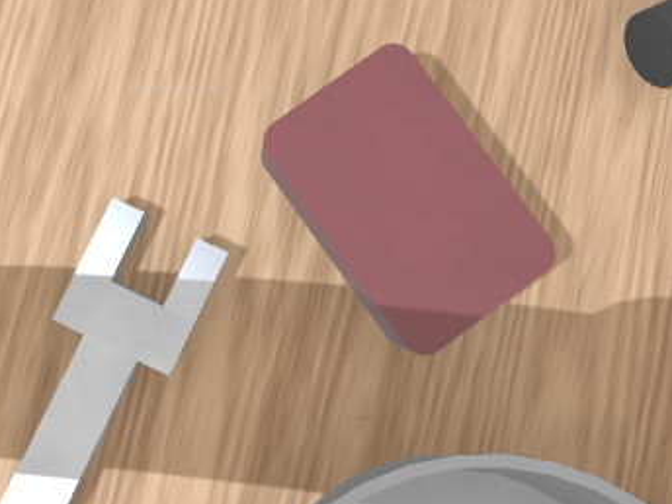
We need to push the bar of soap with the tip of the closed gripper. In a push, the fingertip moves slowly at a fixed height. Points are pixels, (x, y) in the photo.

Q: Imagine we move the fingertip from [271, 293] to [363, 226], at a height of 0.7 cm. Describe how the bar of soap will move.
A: It slides along with almost no turn.
